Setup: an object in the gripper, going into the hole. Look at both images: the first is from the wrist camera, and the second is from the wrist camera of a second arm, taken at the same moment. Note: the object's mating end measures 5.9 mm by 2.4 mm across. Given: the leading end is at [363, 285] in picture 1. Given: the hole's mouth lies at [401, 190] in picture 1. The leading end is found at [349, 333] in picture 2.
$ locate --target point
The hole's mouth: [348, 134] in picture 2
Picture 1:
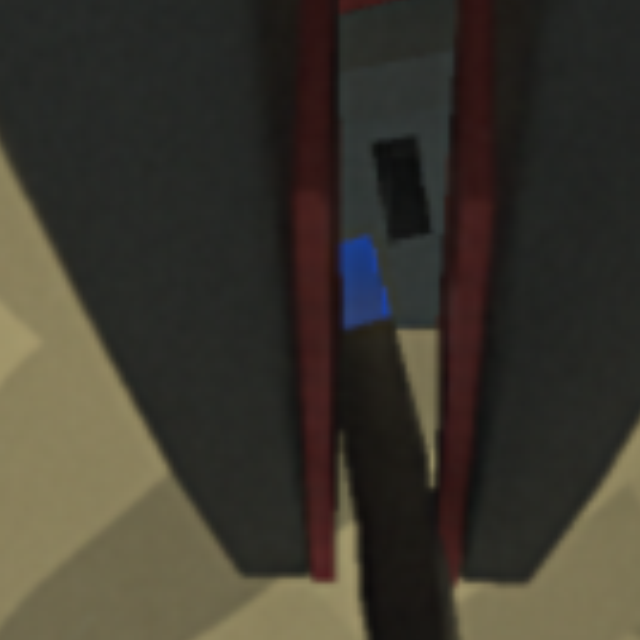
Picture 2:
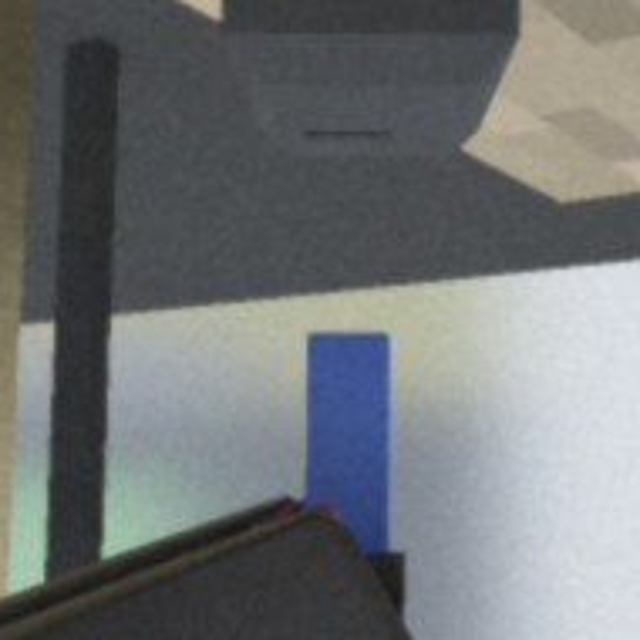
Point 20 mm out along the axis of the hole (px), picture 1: [397, 318]
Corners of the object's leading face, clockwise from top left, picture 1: [331, 243], [369, 233], [394, 326], [357, 336]
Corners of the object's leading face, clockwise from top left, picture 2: [307, 331], [388, 331], [390, 335], [311, 335]
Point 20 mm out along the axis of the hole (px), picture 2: [348, 412]
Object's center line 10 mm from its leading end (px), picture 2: [348, 471]
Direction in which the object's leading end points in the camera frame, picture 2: [0.00, -0.99, 0.17]
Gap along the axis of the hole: 14.3 mm
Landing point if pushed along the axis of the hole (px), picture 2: [349, 140]
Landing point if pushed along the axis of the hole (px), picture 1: [369, 197]
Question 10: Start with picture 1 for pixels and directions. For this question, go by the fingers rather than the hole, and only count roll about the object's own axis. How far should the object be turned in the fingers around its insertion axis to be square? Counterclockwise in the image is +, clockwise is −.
-16°
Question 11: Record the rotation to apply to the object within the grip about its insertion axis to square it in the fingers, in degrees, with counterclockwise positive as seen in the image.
-16°
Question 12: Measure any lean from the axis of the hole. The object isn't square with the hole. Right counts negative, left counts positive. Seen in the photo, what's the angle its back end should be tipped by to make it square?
5°
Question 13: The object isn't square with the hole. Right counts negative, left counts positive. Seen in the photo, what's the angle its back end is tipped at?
-5°
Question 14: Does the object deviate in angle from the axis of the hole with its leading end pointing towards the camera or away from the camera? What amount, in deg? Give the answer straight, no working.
1° away
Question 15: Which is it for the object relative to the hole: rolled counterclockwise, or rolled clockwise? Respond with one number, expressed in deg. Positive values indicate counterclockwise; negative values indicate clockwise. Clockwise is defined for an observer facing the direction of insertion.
4
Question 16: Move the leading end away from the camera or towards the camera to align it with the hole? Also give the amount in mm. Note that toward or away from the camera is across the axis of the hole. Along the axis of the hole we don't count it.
0.6 mm towards
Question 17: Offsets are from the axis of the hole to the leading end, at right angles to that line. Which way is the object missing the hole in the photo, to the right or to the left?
It's missing it to the left.
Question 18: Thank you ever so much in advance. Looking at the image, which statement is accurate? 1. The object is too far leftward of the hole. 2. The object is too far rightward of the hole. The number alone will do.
1
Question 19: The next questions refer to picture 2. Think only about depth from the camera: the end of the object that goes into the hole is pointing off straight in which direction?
Away from the camera
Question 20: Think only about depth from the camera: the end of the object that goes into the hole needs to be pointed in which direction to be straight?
Toward the camera
